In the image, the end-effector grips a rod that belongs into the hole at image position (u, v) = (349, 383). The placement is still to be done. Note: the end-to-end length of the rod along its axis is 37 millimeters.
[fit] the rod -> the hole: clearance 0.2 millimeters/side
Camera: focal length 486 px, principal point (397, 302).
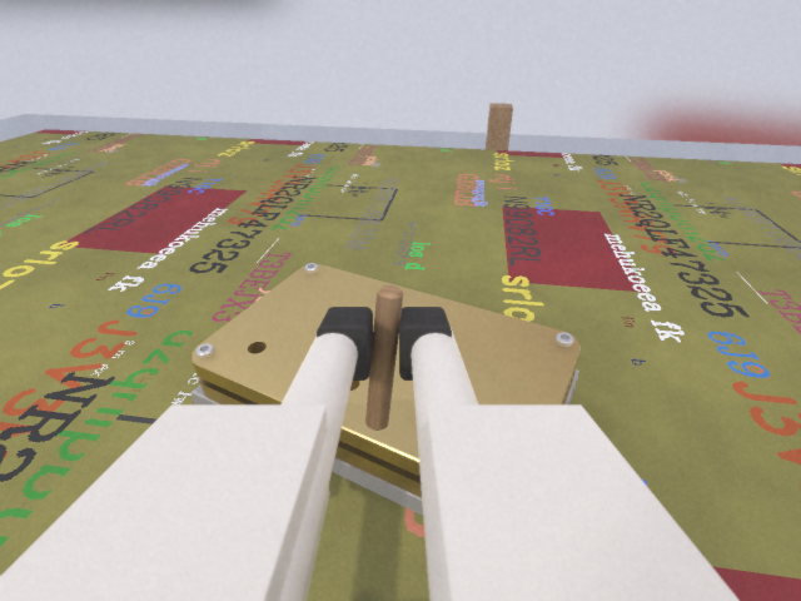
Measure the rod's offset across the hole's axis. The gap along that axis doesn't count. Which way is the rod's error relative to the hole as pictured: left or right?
Right
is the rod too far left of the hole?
no
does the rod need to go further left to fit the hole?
yes
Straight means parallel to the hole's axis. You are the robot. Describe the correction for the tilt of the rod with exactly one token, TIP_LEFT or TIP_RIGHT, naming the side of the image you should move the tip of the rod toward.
TIP_RIGHT
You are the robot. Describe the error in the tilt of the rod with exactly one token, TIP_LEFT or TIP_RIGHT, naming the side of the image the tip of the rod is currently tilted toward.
TIP_LEFT
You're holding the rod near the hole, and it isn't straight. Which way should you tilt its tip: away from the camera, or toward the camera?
away
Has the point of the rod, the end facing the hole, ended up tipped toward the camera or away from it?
Toward the camera
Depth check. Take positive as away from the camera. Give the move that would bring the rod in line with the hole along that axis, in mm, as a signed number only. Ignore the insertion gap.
+24.9
